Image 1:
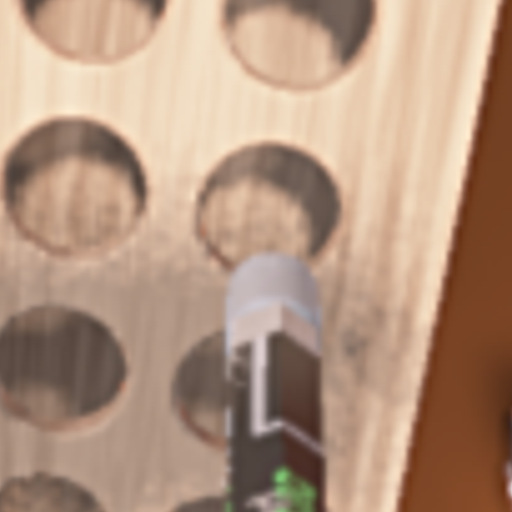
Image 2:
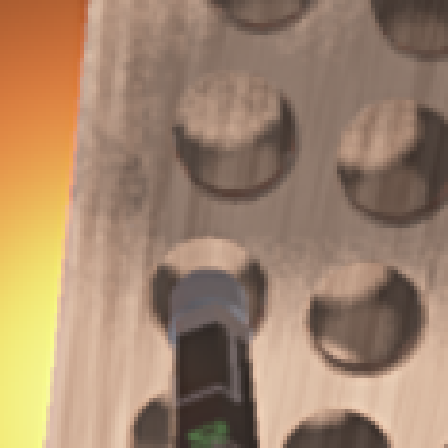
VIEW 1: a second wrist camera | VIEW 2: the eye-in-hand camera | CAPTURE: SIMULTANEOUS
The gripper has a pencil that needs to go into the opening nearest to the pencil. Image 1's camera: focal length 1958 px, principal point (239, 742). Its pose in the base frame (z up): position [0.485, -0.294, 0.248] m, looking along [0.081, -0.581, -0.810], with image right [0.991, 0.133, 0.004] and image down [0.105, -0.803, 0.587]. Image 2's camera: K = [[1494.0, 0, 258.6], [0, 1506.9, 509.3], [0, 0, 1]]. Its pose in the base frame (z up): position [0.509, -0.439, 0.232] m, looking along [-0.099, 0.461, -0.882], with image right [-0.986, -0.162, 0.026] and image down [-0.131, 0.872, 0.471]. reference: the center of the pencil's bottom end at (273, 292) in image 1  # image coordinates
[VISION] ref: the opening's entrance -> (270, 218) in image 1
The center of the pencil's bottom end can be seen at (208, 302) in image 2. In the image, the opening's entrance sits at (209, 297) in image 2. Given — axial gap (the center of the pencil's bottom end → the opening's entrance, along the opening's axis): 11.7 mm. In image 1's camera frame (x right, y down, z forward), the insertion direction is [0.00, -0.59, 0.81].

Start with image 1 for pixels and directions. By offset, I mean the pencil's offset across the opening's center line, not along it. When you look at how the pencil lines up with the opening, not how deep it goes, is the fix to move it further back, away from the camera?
No
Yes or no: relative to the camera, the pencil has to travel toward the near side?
Yes
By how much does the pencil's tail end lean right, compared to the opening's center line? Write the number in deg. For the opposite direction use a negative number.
-1
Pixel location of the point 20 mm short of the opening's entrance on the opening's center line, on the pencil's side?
(273, 291)
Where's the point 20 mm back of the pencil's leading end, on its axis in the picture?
(273, 377)
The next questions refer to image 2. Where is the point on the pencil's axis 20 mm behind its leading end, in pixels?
(210, 362)
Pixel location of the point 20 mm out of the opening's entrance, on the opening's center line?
(208, 354)
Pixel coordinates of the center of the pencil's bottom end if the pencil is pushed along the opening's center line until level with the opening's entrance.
(208, 271)
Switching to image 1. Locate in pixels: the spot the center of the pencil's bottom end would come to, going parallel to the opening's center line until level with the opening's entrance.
(271, 249)
